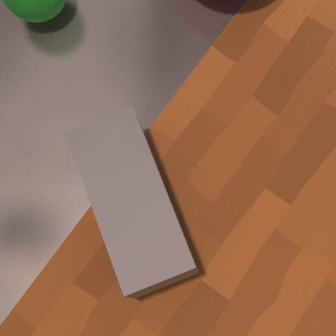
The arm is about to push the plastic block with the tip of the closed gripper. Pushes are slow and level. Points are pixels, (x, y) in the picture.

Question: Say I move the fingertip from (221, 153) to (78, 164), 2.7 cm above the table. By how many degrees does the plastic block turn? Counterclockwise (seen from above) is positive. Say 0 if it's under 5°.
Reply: 46

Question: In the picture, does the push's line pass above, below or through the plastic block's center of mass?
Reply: Above it

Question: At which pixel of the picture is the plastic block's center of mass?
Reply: (134, 205)
